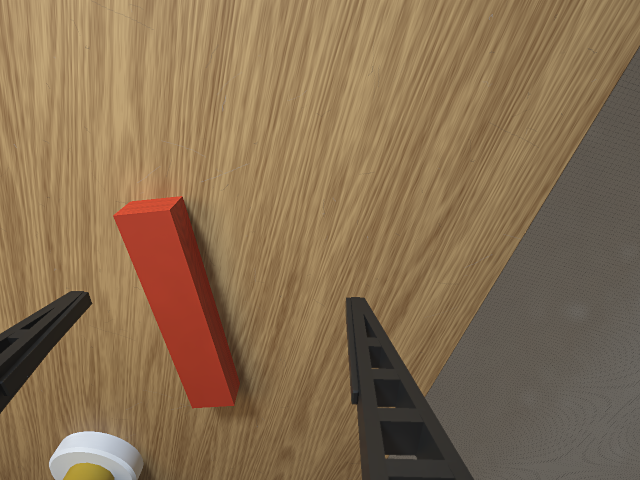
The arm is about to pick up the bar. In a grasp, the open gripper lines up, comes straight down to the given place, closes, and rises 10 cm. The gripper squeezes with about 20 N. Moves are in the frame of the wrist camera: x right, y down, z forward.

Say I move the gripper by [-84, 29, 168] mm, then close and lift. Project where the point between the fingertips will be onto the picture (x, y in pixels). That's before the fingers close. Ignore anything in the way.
[169, 302]

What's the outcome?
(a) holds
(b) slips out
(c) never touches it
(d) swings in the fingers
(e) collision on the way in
a

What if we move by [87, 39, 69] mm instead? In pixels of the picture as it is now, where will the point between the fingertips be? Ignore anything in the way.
[421, 353]

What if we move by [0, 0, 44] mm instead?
[244, 284]

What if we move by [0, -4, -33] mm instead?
[180, 306]

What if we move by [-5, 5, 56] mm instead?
[240, 292]
